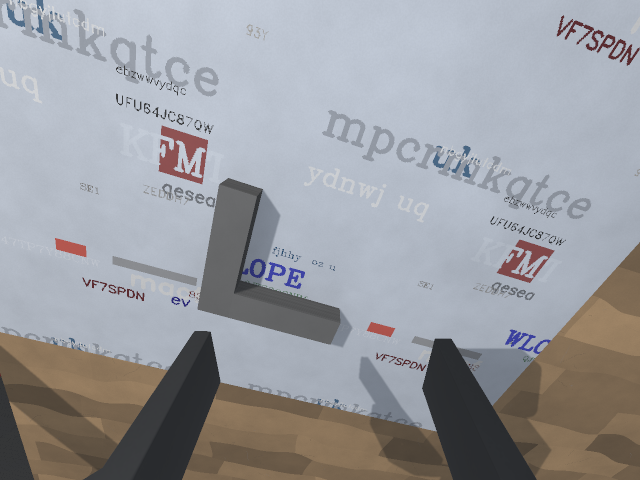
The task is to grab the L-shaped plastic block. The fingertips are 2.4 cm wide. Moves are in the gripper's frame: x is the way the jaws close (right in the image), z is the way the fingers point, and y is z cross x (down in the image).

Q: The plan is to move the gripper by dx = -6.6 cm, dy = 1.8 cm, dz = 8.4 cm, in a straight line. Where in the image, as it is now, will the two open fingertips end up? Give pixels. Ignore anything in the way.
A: (165, 270) and (276, 273)

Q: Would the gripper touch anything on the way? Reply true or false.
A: false

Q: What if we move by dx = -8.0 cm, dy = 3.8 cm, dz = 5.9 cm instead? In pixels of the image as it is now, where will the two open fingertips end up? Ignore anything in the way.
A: (127, 319) and (248, 323)

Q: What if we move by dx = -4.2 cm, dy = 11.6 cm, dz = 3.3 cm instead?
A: (194, 446) and (308, 450)
